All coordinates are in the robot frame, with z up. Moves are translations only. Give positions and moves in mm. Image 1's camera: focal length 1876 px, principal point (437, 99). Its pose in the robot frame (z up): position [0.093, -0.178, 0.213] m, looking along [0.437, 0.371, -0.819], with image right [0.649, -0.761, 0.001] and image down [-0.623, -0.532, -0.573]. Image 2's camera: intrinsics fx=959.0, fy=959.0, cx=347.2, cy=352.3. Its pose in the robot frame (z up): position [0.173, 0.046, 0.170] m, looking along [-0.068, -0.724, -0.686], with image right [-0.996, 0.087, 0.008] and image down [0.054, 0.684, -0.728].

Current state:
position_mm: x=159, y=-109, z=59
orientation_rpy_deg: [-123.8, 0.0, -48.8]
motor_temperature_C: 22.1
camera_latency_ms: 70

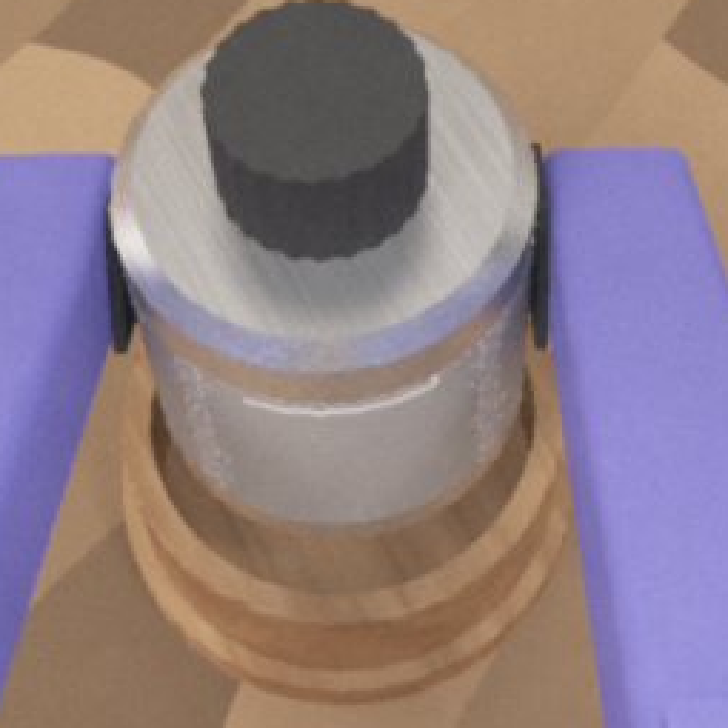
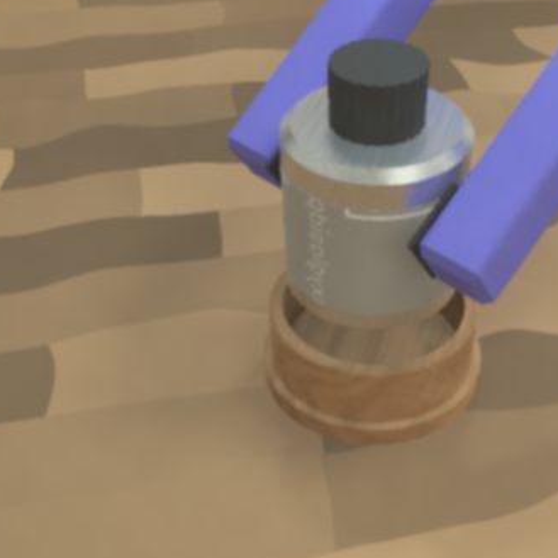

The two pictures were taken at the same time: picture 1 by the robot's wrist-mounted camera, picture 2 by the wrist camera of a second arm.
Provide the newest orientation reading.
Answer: [-123.8, 0.0, -48.8]
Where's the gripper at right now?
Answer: x=159, y=-109, z=59
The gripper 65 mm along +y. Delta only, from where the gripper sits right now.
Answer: x=0, y=65, z=0
